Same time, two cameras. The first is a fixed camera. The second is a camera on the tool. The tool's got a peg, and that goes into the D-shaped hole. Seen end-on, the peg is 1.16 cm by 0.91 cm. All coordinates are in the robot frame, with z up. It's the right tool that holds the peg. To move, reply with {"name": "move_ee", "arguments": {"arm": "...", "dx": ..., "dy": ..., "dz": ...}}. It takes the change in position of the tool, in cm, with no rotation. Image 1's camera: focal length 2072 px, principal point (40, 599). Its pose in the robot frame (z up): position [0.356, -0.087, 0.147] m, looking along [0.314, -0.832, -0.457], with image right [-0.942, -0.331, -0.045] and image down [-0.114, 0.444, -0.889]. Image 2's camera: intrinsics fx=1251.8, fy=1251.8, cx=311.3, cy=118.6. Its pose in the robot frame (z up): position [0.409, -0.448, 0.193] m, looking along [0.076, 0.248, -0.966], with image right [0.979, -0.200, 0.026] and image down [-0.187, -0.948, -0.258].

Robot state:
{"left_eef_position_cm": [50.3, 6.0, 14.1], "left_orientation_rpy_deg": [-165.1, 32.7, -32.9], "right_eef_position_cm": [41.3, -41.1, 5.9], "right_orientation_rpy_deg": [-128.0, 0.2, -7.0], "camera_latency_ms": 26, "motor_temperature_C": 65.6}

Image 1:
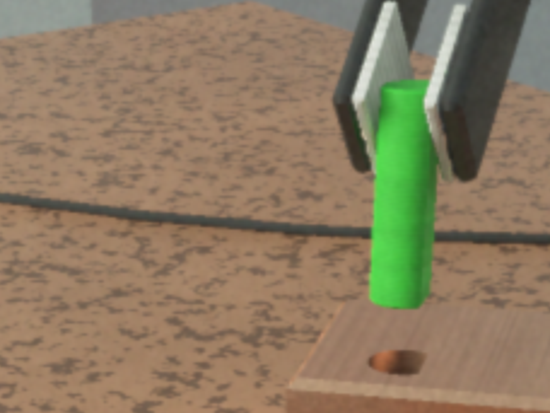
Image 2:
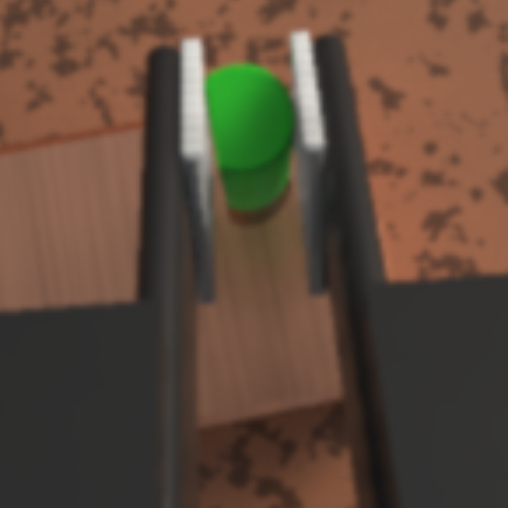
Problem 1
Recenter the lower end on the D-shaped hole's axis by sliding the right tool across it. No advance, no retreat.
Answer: {"name": "move_ee", "arguments": {"arm": "right", "dx": 0.0, "dy": 0.0, "dz": 0.0}}
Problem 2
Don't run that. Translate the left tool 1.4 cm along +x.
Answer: {"name": "move_ee", "arguments": {"arm": "left", "dx": 1.4, "dy": 0.0, "dz": 0.0}}
